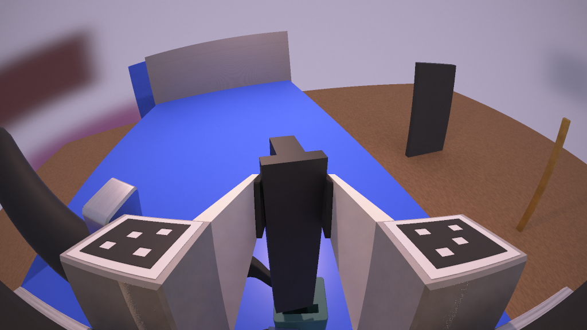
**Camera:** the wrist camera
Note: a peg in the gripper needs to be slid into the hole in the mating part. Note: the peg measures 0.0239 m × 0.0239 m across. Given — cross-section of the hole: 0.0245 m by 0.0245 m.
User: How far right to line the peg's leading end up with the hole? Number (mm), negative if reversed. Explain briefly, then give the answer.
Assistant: Tip at (290, 294), hole at (299, 298)
Gap along the axis ≈ 10.3 mm
Pushed straight in, it lands at (290, 301)
Its miss has a component of 9.2 px left
Scale that way ≈ 1.44 px/mm
Offset = 9.2 / 1.44 = 6.4 mm
=> 6.4

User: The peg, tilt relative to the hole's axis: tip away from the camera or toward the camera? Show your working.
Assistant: Tip at (290, 294)
50 mm back along its center line: (289, 246)
If it were straight, that would be at (286, 248)
The difference has a component of 2.7 px away from the camera
At about 1.47 px/mm, that's 2.7 / 1.47 = 1.8 mm
Its back end leans asin(1.8 / 50) = 2° that way, so its tip points toward the camera
=> toward

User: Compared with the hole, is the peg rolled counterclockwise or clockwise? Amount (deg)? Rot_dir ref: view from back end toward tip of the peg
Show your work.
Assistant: Across its tip, its midline runs from (272, 298) to (307, 291)
Matched to the hole, that would run from (272, 294) to (308, 294)
So it's rolled about 13° counterclockwise
=> 13° counterclockwise

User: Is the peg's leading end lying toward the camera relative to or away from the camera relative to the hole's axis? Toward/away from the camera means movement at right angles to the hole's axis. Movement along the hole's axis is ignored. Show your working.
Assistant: Tip at (290, 294), hole at (299, 298)
Gap along the axis ≈ 10.3 mm
Pushed straight in, it lands at (290, 301)
Its miss has a component of 2.5 px toward the camera
Scale that way ≈ 1.21 px/mm
Offset = 2.5 / 1.21 = 2.1 mm
=> toward

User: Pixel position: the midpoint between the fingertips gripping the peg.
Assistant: (293, 193)

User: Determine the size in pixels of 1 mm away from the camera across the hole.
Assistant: 1.2

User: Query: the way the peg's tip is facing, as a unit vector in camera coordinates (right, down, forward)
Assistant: [0.00, 0.88, 0.48]

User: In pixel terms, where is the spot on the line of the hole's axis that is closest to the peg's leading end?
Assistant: (299, 291)
